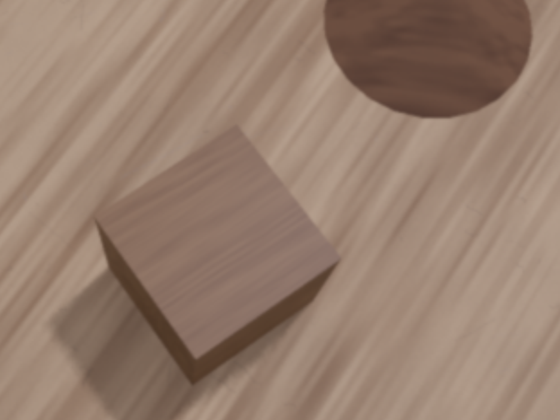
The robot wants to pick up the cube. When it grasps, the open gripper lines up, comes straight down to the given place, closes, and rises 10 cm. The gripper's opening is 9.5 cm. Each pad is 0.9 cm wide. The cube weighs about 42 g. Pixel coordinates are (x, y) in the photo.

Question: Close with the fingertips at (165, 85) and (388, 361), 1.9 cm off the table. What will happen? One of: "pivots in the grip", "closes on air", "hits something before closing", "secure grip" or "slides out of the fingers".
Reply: secure grip
